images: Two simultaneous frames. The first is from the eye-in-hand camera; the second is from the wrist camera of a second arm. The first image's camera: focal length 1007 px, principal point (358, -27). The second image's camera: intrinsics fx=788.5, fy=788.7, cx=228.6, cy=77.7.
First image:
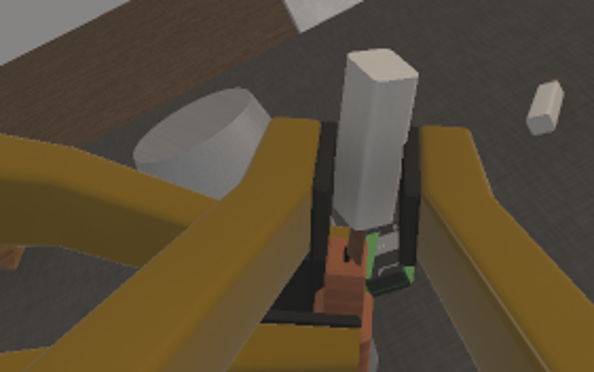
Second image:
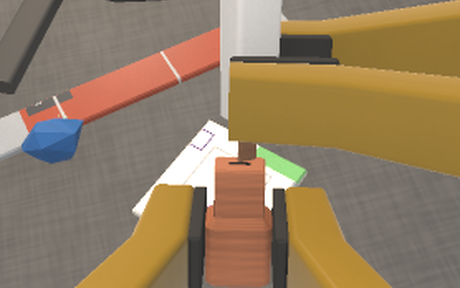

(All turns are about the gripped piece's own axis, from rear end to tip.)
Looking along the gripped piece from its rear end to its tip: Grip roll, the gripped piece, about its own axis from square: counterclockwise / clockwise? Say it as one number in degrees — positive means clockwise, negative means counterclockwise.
-31

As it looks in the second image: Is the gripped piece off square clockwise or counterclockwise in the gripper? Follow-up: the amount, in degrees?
31 degrees counterclockwise

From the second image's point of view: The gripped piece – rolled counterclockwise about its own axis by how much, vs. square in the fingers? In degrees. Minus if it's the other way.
+31

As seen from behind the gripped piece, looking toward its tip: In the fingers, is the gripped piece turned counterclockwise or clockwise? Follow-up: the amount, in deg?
31 degrees counterclockwise
